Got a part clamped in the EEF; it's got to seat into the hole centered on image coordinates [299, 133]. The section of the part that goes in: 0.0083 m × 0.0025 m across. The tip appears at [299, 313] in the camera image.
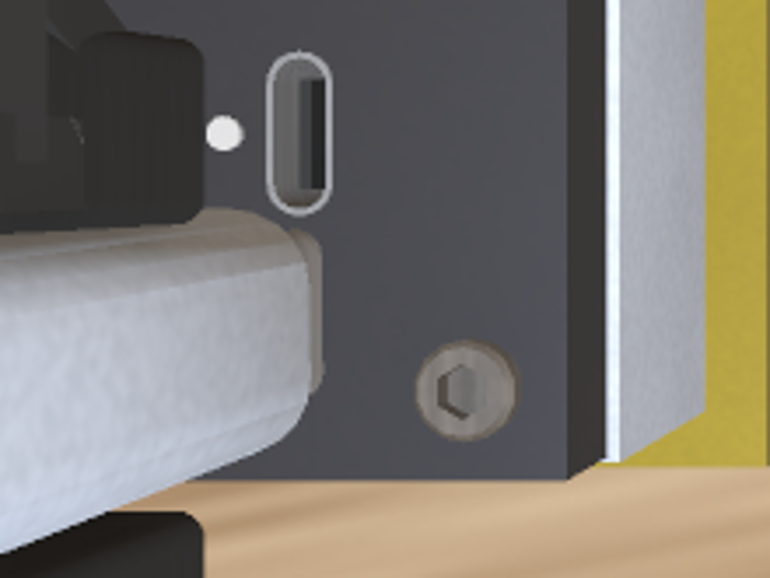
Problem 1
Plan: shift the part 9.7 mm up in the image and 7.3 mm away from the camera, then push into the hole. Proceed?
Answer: Yes. It's already straight, so go ahead.
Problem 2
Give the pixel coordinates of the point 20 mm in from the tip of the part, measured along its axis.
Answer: [56, 373]
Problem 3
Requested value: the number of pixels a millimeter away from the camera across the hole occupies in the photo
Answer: 16.9
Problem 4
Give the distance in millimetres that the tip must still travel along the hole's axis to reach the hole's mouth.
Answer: 17.2 mm
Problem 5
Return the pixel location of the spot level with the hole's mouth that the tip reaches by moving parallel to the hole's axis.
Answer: [431, 290]
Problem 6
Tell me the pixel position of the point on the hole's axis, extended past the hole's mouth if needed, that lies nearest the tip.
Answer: [140, 125]
